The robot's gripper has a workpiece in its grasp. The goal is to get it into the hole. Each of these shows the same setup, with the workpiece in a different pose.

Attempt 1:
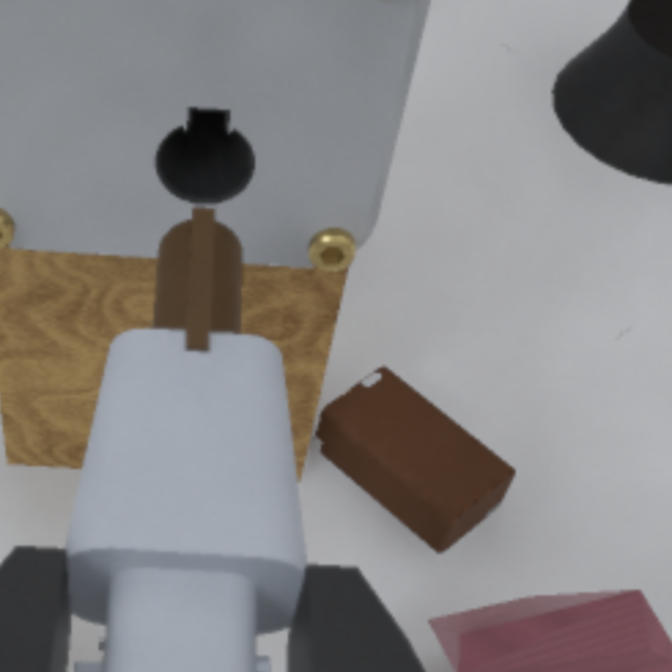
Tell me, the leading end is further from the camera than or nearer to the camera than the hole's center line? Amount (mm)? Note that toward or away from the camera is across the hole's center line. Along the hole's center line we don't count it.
0.0 mm
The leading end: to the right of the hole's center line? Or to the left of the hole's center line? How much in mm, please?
0.0 mm
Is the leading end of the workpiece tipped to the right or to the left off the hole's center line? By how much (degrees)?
0°
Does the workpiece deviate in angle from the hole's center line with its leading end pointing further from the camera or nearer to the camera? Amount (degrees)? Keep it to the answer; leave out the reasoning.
0°
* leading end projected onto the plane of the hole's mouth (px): (205, 164)

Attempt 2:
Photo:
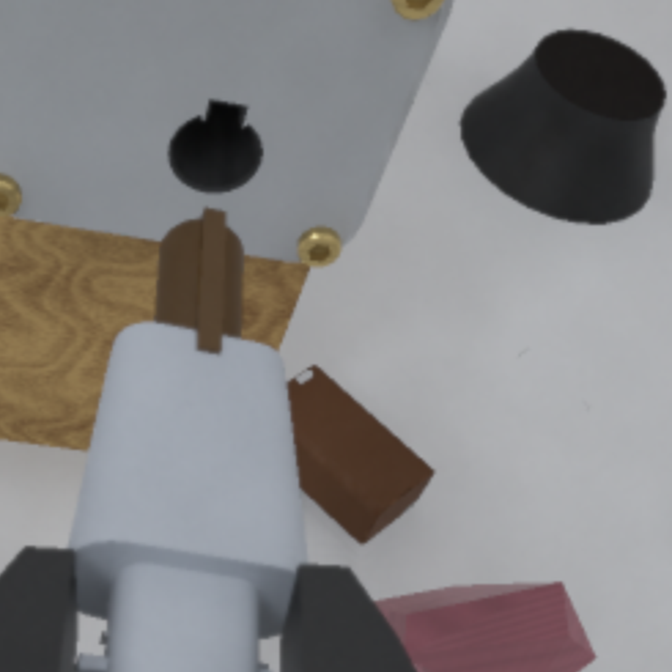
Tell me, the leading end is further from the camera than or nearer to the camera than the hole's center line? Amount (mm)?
nearer, 5.0 mm
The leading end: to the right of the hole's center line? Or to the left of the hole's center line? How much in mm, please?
left, 1.7 mm
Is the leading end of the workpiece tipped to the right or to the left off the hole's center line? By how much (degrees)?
right, 2°
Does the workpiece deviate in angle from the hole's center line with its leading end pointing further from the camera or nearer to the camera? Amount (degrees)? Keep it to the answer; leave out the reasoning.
0°
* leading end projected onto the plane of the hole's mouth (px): (201, 121)

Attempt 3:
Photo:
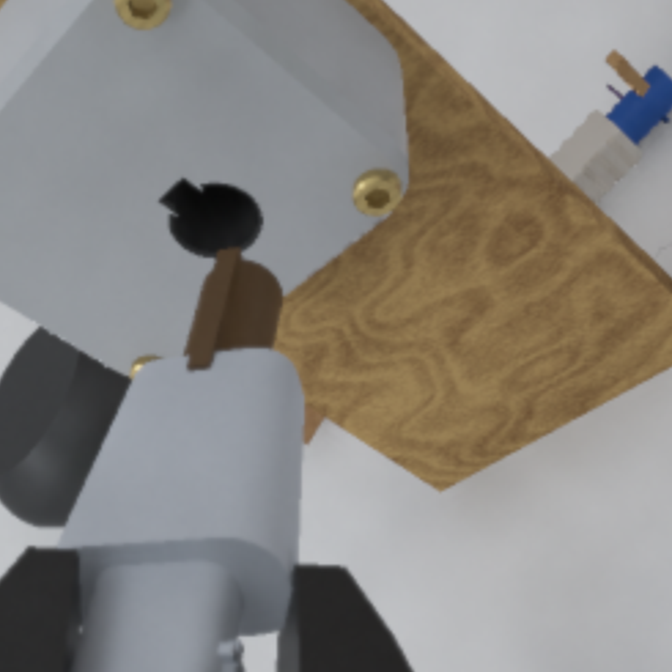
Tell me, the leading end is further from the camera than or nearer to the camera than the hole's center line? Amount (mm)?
nearer, 4.0 mm
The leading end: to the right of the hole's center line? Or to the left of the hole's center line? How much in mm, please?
right, 3.8 mm
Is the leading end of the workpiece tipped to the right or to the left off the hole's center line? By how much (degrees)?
right, 8°
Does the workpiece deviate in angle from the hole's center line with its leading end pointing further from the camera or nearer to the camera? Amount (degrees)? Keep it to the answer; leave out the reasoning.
further, 7°
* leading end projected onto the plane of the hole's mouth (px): (245, 198)

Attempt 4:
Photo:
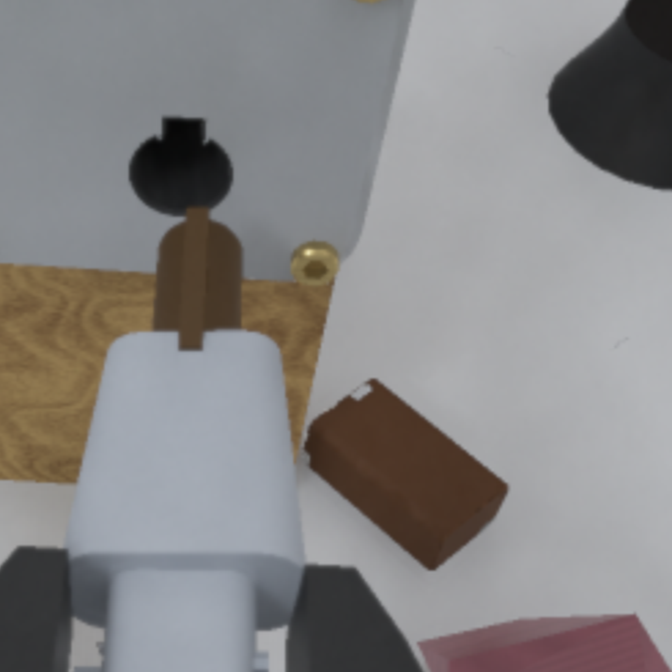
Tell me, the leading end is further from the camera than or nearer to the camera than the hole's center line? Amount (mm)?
further, 3.4 mm
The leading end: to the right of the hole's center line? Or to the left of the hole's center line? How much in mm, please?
right, 2.9 mm
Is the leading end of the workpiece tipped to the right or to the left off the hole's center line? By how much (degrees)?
0°
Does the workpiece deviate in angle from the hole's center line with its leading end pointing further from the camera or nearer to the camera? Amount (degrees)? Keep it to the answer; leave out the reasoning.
0°
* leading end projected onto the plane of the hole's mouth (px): (203, 199)

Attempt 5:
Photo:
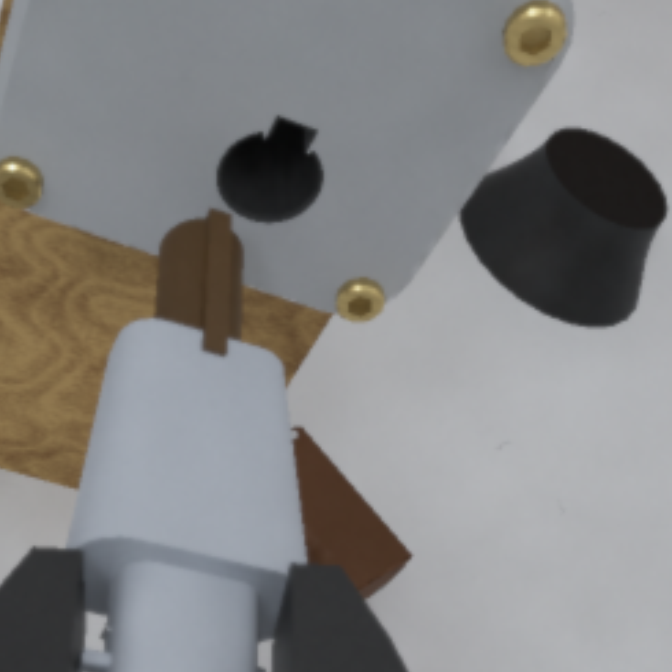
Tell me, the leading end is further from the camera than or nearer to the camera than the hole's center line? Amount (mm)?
further, 5.5 mm
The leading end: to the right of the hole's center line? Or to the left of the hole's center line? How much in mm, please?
left, 7.4 mm
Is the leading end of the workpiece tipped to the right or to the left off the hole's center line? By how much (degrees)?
left, 2°
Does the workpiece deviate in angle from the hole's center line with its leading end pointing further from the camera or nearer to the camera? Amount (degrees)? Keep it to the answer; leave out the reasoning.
nearer, 3°
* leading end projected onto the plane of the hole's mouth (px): (204, 213)

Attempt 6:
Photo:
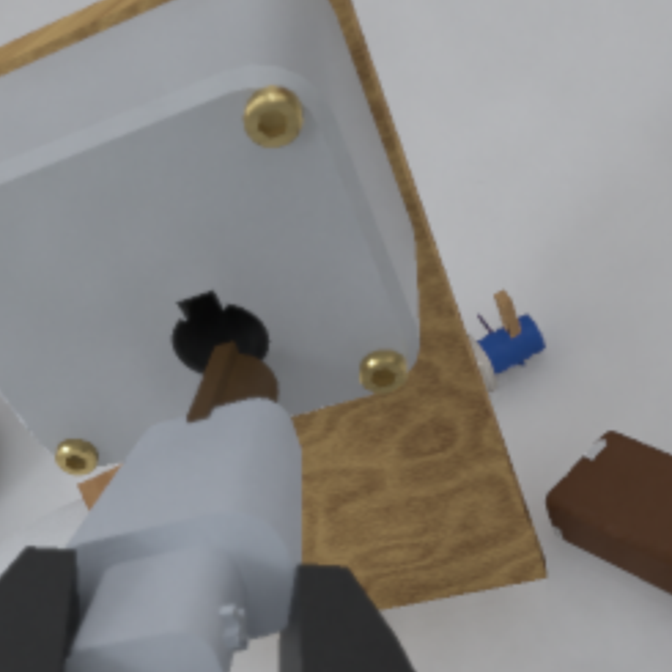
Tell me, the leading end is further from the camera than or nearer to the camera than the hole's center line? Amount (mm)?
further, 5.7 mm
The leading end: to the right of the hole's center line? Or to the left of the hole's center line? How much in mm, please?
right, 3.2 mm
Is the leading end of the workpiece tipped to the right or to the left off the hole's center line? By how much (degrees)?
right, 7°
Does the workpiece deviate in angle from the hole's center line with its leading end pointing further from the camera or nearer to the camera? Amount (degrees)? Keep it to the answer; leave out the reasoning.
further, 19°
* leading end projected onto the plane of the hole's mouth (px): (242, 376)

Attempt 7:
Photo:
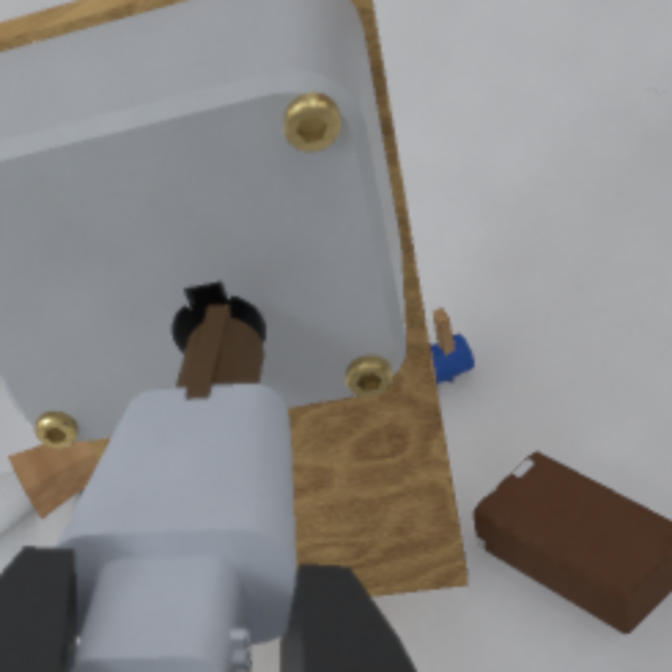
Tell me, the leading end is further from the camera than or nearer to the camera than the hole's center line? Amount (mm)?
nearer, 1.5 mm
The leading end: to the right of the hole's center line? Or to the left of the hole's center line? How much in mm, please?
right, 1.0 mm
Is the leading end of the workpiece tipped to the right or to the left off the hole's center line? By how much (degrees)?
right, 4°
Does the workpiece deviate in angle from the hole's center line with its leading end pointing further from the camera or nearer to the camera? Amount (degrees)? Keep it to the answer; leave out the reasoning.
further, 13°
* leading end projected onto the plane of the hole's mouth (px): (227, 323)

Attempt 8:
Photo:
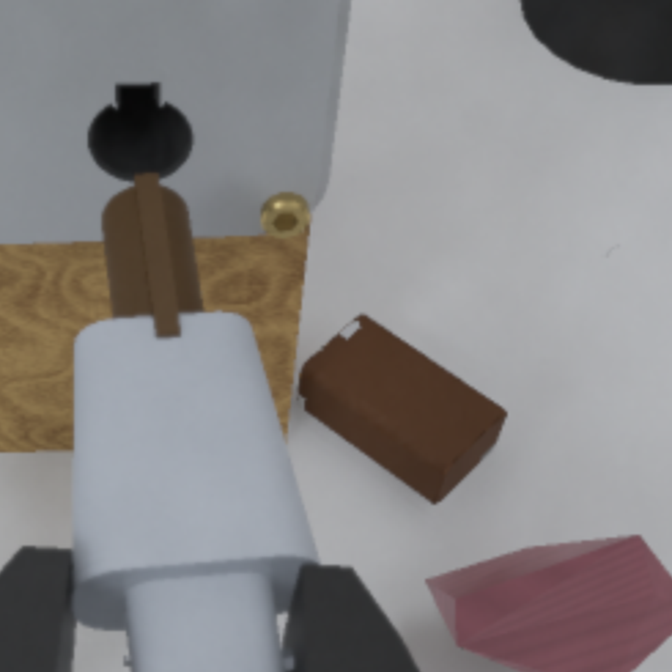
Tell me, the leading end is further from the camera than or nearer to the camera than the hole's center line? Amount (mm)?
nearer, 0.1 mm
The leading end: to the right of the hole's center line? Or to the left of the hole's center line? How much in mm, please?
right, 0.3 mm
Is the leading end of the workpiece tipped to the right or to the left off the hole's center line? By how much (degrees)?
left, 5°
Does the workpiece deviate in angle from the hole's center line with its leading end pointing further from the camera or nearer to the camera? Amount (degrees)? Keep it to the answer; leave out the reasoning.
nearer, 4°
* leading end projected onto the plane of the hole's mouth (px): (143, 140)
